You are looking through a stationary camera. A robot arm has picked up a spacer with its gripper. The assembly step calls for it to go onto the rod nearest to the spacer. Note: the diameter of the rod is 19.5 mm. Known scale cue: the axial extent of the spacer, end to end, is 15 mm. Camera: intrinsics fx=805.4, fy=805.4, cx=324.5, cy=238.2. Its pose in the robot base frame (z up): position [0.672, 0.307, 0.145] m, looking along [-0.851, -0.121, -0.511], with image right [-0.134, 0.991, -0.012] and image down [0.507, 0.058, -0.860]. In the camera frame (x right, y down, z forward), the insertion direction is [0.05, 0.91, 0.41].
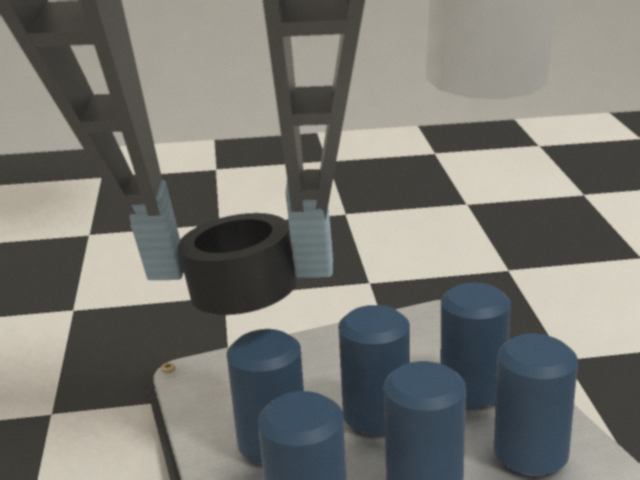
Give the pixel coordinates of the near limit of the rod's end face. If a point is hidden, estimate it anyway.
(264, 360)
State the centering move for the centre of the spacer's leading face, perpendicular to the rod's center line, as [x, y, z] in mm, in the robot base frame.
[7.2, 5.4, 1.0]
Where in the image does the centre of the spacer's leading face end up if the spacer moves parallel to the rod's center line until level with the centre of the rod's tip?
(248, 329)
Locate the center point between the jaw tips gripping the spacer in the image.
(240, 269)
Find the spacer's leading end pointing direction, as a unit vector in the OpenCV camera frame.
[0.15, 0.90, 0.40]
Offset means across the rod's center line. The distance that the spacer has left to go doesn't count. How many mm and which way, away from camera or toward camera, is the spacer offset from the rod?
8.5 mm away from the camera.
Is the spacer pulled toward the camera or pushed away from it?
pushed
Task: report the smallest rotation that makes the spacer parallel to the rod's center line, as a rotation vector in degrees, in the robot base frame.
[-6, -1, -1]
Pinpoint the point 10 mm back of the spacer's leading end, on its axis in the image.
(237, 253)
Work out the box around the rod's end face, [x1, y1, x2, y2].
[233, 328, 292, 360]
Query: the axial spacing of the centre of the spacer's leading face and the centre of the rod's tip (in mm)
12.6
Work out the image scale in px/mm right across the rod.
3.9
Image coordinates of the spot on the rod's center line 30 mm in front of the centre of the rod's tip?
(253, 239)
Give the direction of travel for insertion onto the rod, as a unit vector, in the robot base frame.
[0.10, 0.05, -0.99]
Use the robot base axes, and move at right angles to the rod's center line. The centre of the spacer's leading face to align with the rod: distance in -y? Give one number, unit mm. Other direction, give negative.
-5.4
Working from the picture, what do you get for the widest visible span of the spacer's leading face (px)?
110
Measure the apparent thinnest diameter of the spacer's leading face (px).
48
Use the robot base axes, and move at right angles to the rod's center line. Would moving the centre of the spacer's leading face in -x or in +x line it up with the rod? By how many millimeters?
7.2 mm +x
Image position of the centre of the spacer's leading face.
(244, 287)
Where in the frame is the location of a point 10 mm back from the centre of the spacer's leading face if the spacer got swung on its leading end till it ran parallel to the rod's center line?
(241, 253)
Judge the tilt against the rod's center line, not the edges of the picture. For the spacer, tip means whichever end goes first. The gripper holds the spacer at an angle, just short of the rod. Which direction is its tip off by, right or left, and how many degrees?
Right, 6 degrees
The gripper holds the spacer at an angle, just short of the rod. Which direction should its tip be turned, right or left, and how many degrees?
Left, 6 degrees
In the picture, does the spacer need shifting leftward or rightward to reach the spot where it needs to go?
It needs shifting rightward.
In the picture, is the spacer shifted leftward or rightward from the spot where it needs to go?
It's shifted leftward.
